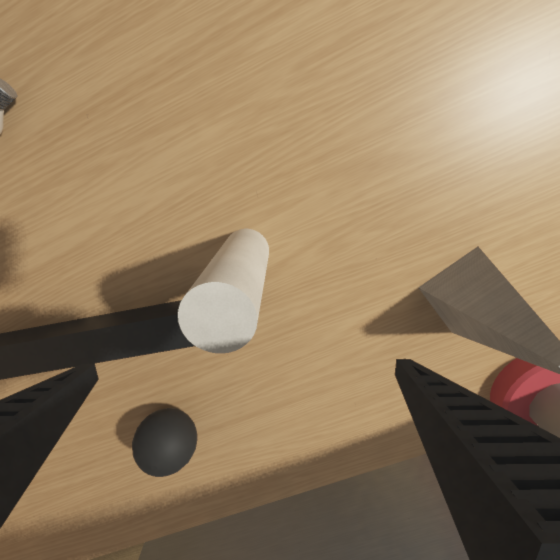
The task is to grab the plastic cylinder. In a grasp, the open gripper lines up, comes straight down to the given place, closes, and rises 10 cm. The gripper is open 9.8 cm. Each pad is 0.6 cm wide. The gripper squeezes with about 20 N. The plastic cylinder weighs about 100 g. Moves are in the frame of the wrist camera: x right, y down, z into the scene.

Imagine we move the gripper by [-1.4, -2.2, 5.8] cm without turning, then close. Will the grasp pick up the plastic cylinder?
Yes
